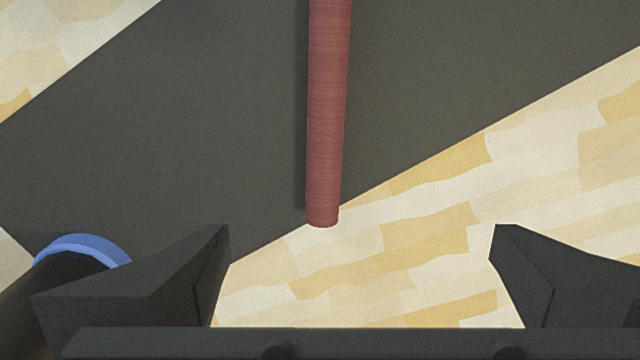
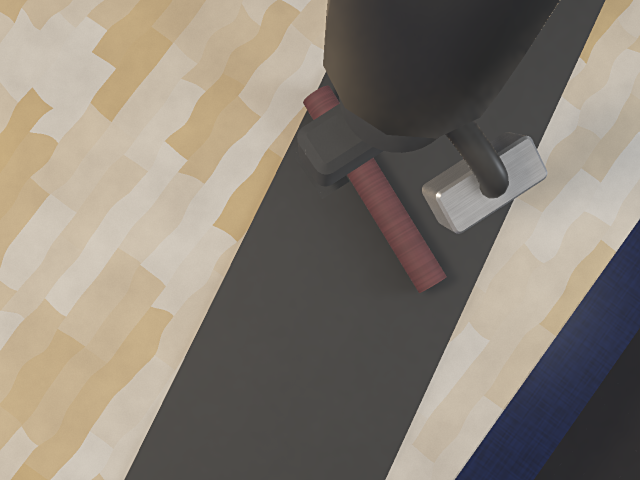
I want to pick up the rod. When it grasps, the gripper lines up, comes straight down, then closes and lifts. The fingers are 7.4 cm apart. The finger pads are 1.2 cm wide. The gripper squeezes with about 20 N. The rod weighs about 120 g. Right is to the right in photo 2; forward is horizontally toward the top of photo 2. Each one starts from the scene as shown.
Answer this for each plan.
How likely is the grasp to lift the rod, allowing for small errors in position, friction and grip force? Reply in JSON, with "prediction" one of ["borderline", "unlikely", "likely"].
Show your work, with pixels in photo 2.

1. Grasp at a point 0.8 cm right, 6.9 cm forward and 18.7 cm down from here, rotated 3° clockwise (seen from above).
Open fingertips: (336, 134) and (405, 94)
Their height above the table: 1.2 cm
Way in: a finger hits the rod at (333, 124).
Answer: {"prediction": "unlikely"}

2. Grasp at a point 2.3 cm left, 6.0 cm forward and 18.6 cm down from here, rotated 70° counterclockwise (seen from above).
Open fingertips: (327, 85) and (346, 162)
Their height above the table: 1.3 cm
Way in: a finger hits the rod at (353, 158).
Answer: {"prediction": "unlikely"}

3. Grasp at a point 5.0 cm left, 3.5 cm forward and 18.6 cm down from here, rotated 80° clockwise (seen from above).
Open fingertips: (279, 120) and (334, 179)
Their height above the table: 1.3 cm
Way in: clear.
Between the pads: nothing. They close 0.6 cm to the side of it.
Answer: {"prediction": "unlikely"}

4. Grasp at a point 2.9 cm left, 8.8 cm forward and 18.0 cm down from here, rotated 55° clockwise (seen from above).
Open fingertips: (292, 76) and (368, 106)
Their height above the table: 1.9 cm
Way in: clear.
The fingers overlap it by 1.0 cm from their tips.
They meet a corner or a slope.
That's too steep for friction to hold.
Answer: {"prediction": "unlikely"}

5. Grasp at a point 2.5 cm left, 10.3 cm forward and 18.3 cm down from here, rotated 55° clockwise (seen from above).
Open fingertips: (297, 61) and (372, 90)
Their height above the table: 1.6 cm
Way in: clear.
Between the pads: nothing. They close 0.5 cm to the side of it.
Answer: {"prediction": "unlikely"}
